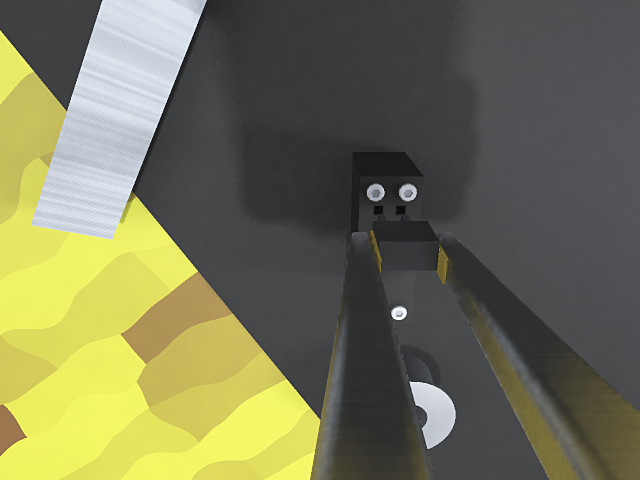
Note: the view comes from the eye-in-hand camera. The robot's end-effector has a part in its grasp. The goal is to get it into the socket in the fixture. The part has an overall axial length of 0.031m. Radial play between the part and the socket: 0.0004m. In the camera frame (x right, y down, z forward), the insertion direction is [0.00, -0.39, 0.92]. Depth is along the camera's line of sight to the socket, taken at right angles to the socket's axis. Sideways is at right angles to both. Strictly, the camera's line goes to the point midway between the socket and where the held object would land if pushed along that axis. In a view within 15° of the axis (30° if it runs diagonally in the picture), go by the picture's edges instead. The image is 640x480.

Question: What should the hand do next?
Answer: It's lined up and straight, so slide it straight in.
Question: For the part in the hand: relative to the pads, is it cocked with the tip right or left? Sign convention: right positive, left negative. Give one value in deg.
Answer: 0
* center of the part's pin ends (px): x=392, y=218
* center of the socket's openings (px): x=389, y=210
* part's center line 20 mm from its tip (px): x=402, y=241
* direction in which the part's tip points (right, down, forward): [0.00, -0.39, 0.92]
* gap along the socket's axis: 8.5 mm
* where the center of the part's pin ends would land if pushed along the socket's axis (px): x=389, y=210
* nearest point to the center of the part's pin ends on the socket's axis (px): x=393, y=218
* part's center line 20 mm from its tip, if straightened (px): x=402, y=241
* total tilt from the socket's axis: 0 degrees
